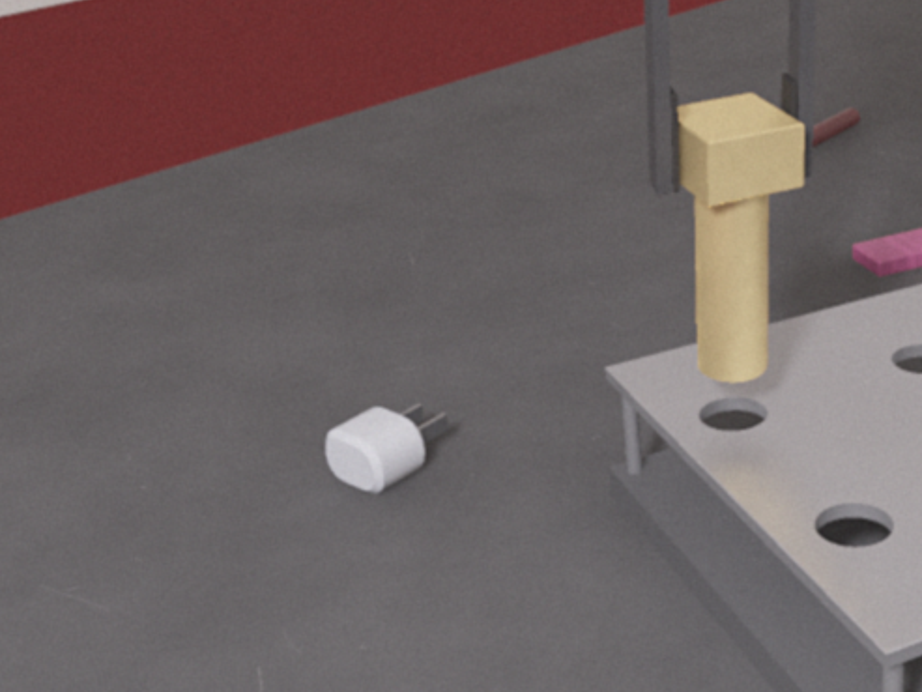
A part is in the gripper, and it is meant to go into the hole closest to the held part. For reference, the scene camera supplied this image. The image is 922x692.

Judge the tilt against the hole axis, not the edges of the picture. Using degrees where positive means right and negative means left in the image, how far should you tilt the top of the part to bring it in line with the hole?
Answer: -1.8°
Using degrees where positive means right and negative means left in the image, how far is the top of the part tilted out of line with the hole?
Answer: 1.8°
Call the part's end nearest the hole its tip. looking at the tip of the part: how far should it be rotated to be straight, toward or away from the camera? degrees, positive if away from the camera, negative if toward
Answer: -2.5°
